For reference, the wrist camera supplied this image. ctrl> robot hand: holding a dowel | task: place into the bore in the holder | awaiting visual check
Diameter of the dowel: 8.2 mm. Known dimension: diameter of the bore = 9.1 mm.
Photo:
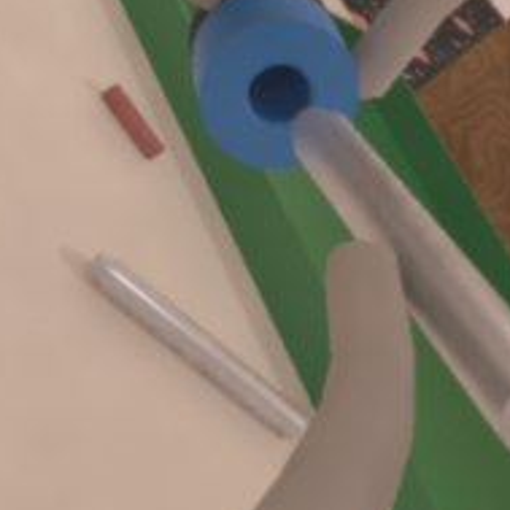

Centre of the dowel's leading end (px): [312, 125]
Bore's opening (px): [279, 95]
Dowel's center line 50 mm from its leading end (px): [460, 313]
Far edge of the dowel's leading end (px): [317, 142]
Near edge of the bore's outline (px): [270, 68]
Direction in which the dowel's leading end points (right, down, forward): [-0.30, -0.34, 0.89]
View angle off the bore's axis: 23.3 degrees
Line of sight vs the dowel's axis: 28.8 degrees
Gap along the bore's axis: 10.7 mm
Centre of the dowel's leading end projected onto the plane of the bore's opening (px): [301, 95]
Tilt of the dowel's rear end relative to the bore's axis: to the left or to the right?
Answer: Right
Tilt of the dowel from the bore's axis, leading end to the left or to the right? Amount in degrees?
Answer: Left, 8.5 degrees
